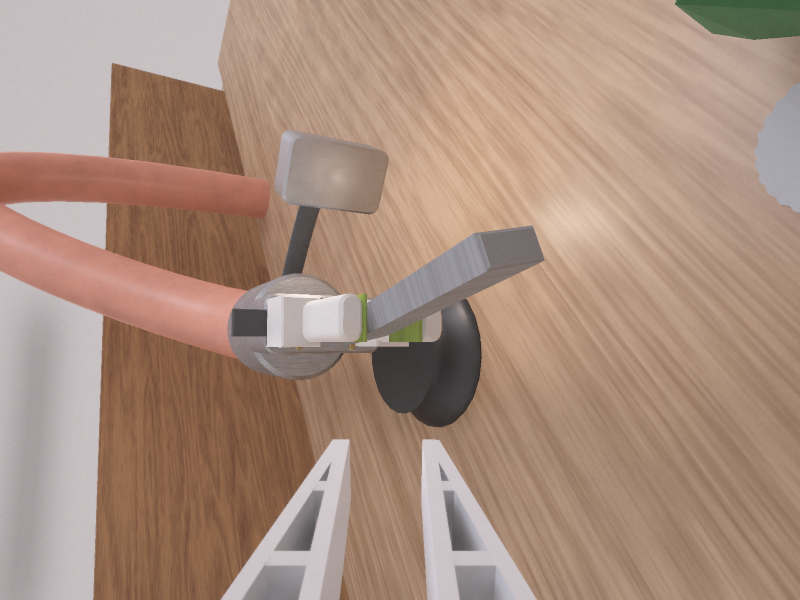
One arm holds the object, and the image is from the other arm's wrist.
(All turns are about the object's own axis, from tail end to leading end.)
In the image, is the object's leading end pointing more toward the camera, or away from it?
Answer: Toward

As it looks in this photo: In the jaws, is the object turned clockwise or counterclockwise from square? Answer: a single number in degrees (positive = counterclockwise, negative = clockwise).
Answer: +12

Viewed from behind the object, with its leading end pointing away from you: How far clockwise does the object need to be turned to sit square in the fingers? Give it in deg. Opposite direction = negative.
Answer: -12
